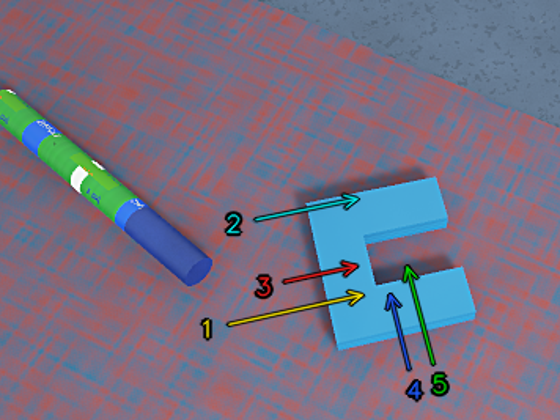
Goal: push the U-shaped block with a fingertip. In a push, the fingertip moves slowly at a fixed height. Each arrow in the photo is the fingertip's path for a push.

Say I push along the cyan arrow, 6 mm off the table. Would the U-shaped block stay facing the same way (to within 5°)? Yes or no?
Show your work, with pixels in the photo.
The push goes from [255, 219] to [357, 198].
In the photo, it goes mostly right.
The center of mass is at [381, 262].
The push's line passes above the center of mass.
Pushing right, above the center of mass, turns it clockwise.
Answer: No
